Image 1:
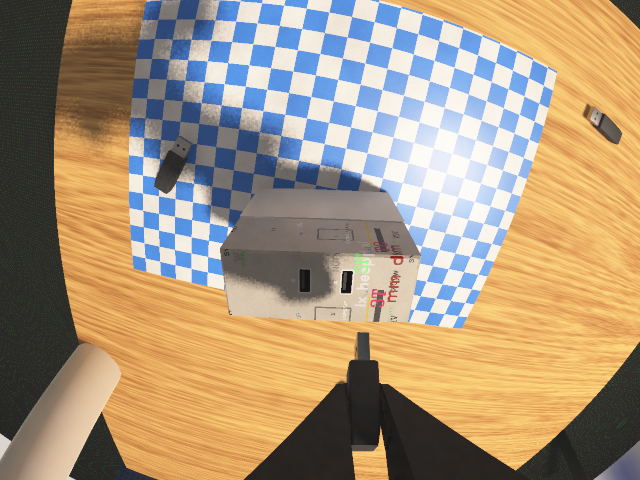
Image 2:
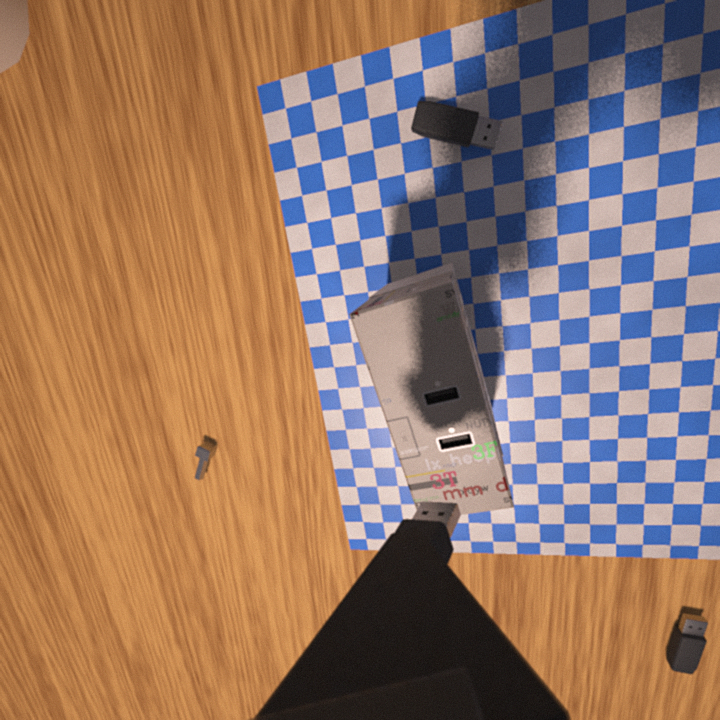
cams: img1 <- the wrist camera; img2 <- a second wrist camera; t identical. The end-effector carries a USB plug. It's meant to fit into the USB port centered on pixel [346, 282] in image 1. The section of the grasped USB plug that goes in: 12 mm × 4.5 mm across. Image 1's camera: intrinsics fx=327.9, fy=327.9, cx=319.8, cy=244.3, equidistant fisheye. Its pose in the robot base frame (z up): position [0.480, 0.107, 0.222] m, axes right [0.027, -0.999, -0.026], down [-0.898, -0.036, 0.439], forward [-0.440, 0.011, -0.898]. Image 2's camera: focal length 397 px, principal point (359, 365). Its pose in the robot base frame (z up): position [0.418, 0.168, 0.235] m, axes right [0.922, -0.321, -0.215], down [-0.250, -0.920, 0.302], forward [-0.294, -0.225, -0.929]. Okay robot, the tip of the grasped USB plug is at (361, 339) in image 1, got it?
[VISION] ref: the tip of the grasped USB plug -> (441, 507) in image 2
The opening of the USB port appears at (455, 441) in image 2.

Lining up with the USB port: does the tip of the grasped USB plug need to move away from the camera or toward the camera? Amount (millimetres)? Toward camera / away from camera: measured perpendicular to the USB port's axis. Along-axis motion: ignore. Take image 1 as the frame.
toward, 6.7 mm
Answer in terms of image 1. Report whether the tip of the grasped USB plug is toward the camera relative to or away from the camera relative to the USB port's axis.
away
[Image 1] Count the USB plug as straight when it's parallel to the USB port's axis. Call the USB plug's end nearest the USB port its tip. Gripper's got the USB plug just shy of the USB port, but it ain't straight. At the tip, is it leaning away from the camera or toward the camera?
Toward
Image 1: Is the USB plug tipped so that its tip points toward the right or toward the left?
Its tip points toward the right.
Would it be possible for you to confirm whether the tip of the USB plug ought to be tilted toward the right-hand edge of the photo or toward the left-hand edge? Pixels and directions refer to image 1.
It ought to be tilted toward the left-hand edge.
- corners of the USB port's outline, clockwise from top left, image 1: (342, 270), (353, 271), (351, 293), (340, 293)
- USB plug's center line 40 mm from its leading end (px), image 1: (362, 441)
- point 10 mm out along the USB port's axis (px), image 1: (347, 294)
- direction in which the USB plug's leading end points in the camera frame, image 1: [0.05, -0.69, 0.72]
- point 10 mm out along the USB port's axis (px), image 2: (455, 455)
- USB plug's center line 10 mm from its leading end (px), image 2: (429, 529)
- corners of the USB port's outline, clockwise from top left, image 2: (437, 439), (469, 433), (473, 444), (441, 450)
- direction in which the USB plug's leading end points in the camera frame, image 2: [0.49, -0.34, 0.80]
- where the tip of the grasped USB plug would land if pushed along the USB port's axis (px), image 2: (443, 455)
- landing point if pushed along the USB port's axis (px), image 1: (356, 293)
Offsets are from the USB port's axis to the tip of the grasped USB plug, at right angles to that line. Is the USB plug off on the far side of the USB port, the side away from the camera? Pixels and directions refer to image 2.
Yes
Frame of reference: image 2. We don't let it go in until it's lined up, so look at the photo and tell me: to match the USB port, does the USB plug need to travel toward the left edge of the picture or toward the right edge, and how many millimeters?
Toward the right edge, 4.5 mm
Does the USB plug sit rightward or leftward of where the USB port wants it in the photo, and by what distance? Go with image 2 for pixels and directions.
Leftward, 4.5 mm
